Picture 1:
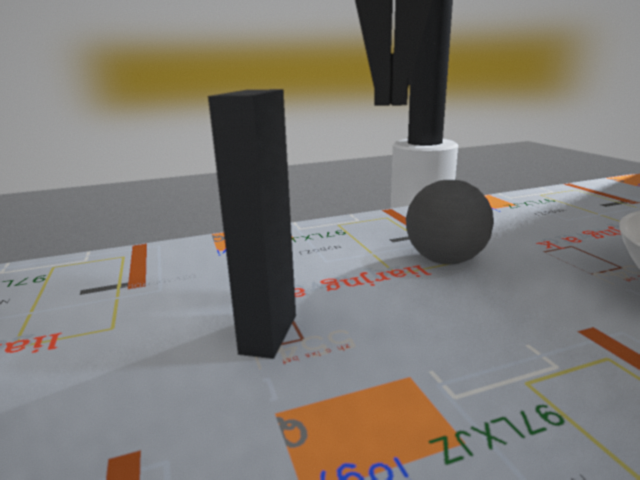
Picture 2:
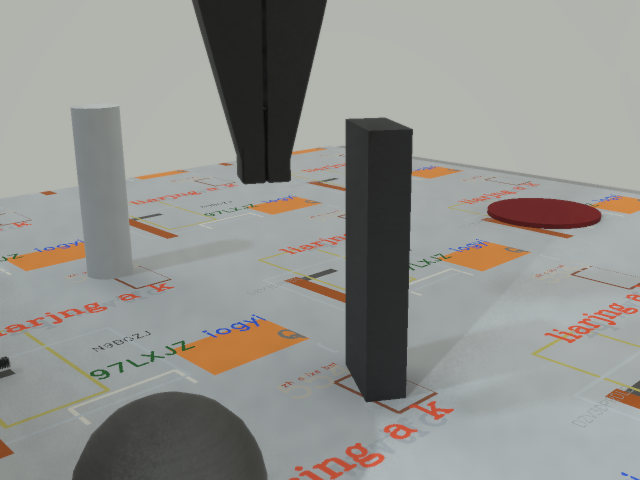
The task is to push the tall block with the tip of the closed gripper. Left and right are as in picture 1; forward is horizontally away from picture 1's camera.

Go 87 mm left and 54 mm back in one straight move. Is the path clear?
No
